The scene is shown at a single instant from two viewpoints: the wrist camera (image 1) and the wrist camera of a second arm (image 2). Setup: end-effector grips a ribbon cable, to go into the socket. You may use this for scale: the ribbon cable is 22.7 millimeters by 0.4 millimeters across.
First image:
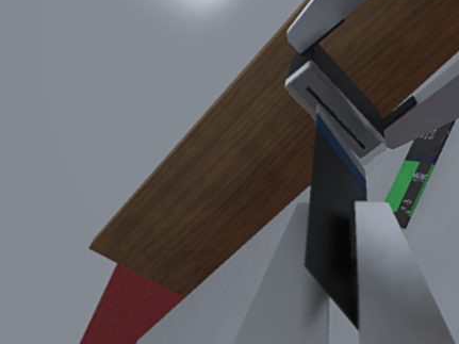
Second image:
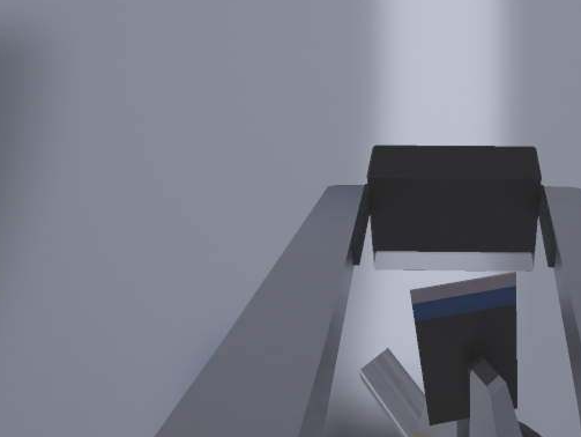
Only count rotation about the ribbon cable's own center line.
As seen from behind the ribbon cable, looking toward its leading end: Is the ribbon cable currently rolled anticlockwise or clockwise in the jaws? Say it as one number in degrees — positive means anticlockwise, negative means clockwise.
31

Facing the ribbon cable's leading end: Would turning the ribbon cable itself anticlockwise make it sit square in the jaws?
yes

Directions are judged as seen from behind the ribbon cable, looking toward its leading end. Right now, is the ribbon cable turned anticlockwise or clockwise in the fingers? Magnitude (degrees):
31° anticlockwise

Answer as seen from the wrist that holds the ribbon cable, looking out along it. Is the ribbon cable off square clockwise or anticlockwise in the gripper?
anticlockwise
